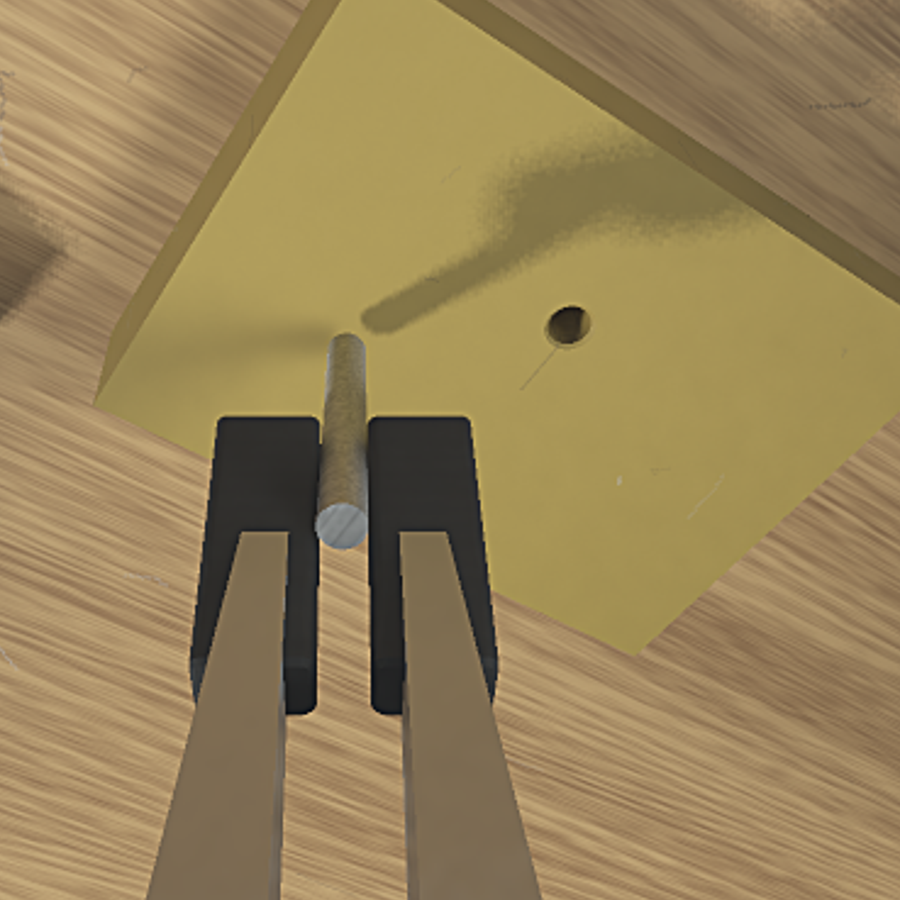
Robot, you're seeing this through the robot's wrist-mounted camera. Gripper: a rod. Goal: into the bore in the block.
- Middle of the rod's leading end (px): [346, 350]
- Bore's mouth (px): [570, 327]
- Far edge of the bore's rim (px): [573, 345]
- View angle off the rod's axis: 21°
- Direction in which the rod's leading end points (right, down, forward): [0.01, -0.41, 0.91]
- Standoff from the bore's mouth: 4 mm
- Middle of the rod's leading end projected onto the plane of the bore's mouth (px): [345, 332]

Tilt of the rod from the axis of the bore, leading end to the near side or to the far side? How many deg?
11° to the far side

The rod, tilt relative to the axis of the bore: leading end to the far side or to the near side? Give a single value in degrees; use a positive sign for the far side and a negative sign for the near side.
11
